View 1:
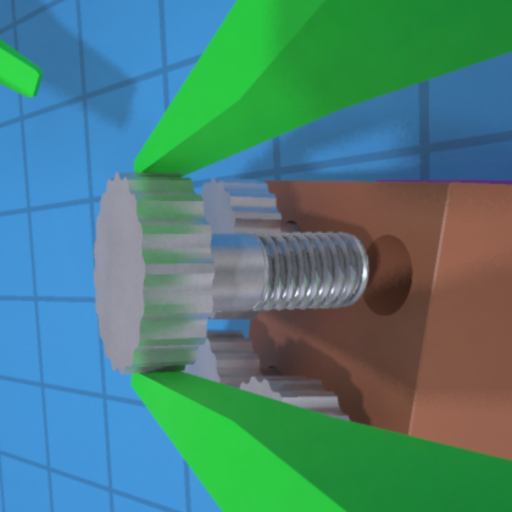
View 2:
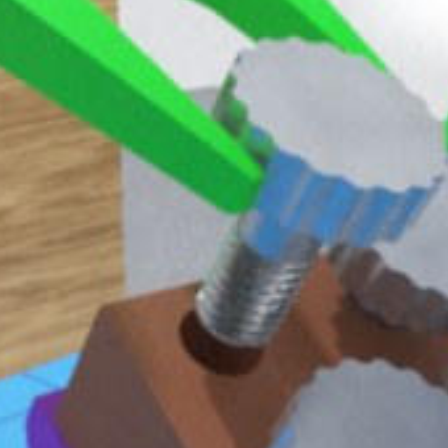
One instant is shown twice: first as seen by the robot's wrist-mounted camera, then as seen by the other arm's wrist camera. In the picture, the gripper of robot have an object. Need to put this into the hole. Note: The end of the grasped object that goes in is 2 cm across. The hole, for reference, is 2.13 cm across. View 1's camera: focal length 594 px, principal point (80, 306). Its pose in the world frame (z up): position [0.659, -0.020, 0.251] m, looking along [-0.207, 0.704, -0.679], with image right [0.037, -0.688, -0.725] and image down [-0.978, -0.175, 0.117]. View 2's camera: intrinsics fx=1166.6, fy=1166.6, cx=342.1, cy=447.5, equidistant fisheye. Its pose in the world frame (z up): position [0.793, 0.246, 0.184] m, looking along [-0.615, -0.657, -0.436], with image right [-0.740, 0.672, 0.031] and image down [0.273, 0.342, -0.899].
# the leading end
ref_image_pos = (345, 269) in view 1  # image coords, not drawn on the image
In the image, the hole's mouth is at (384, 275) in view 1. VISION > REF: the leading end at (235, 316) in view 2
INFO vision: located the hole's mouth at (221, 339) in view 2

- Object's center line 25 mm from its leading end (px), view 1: (257, 271)
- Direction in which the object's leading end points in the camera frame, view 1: [0.98, -0.03, 0.19]
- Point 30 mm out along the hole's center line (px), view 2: (268, 258)
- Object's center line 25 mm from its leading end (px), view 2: (274, 240)
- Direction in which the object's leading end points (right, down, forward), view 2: [-0.40, 0.58, 0.70]
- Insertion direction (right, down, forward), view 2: [-0.42, 0.53, 0.74]
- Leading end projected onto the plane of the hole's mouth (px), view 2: (219, 344)
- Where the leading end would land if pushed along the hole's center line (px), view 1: (382, 270)
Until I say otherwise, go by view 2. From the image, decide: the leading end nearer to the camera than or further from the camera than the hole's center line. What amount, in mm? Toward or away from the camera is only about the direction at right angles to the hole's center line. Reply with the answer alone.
1.5 mm nearer
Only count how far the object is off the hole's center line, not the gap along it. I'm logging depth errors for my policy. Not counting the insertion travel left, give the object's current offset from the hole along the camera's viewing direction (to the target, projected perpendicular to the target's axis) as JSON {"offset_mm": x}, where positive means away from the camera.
{"offset_mm": -1.5}
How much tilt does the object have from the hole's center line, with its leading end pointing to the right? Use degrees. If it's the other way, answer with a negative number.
2
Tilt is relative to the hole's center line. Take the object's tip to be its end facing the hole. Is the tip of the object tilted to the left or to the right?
The tip is tilted to the right.
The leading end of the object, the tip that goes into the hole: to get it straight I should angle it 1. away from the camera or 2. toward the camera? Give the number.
1
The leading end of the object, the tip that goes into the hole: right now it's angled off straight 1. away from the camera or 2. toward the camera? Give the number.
2
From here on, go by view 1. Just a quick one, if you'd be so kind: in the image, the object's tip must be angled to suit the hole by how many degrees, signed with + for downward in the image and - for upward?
+2°
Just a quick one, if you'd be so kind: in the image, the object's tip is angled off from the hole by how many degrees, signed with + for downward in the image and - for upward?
-2°
